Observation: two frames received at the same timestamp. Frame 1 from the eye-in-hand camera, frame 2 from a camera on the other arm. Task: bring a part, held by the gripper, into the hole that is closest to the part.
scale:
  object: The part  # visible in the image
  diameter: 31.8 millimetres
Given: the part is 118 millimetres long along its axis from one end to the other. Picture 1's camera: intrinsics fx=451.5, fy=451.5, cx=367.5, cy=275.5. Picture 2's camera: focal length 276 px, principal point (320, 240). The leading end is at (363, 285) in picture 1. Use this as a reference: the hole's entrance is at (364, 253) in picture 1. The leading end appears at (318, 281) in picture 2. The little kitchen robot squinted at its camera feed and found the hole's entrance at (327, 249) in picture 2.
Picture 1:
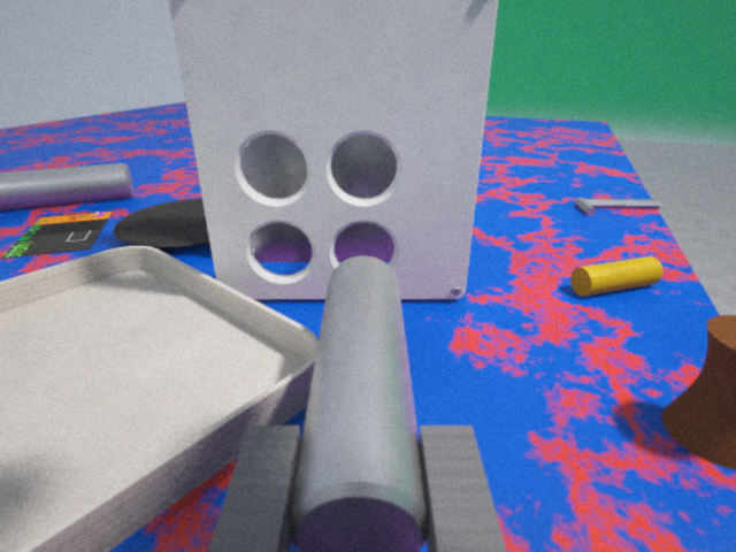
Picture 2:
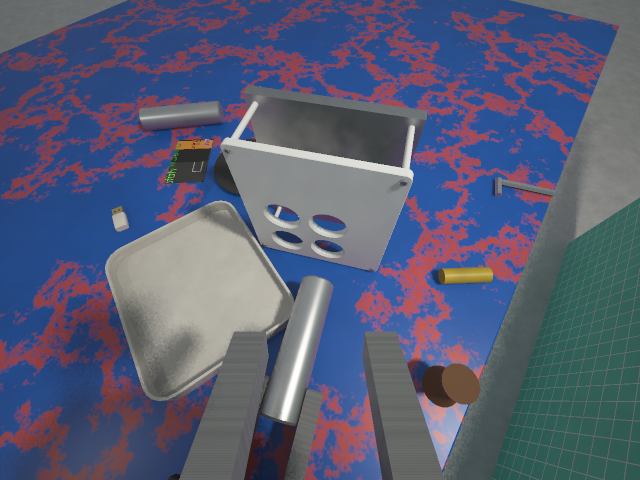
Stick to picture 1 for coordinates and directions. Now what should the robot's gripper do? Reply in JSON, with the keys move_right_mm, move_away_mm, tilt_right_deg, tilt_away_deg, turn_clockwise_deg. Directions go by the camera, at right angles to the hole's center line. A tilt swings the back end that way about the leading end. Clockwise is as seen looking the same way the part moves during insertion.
{"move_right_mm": 0.3, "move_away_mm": 0.2, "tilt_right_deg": 0, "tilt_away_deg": 0, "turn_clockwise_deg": 0}
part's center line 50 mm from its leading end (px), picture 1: (362, 352)
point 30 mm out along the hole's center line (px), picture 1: (364, 279)
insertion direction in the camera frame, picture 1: [0.00, -0.45, 0.89]
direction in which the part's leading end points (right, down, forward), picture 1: [0.00, -0.45, 0.89]
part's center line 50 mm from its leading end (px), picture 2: (303, 332)
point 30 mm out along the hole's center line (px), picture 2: (320, 275)
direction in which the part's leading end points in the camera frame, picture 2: [0.26, -0.84, 0.48]
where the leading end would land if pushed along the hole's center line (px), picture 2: (327, 249)
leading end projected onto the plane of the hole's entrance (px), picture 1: (363, 252)
